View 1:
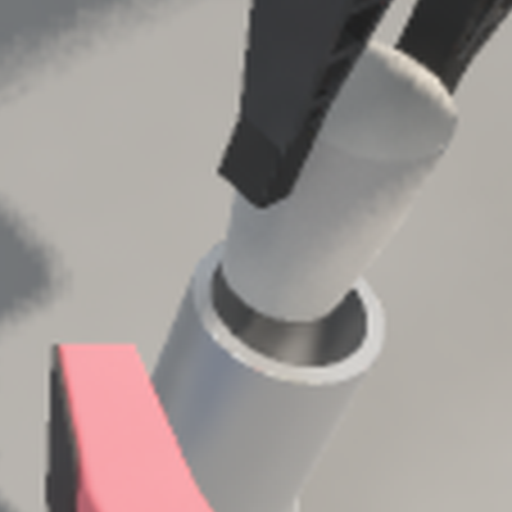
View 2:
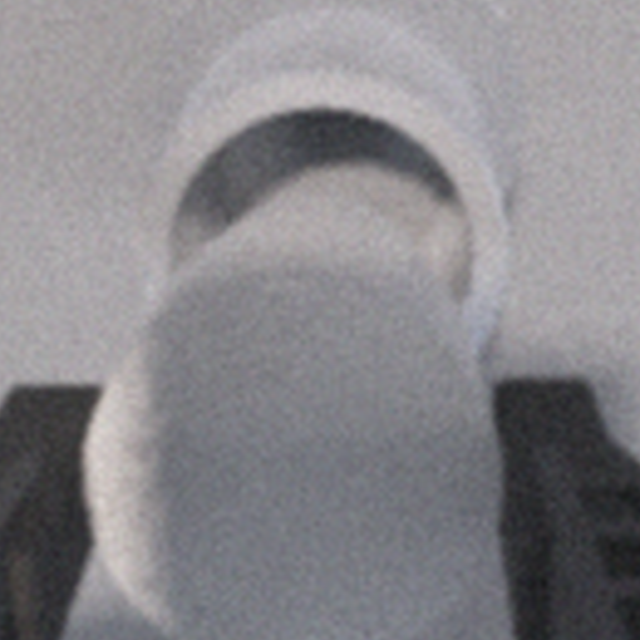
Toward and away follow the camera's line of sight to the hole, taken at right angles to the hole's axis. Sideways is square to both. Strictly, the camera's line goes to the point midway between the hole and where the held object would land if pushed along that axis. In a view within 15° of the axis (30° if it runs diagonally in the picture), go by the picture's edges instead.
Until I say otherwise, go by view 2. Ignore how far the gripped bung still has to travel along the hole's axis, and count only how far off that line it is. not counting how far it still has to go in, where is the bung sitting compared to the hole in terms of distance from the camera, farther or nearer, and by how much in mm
farther, 4 mm
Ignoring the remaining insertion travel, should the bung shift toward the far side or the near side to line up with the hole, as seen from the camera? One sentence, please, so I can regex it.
It should shift toward the near side.
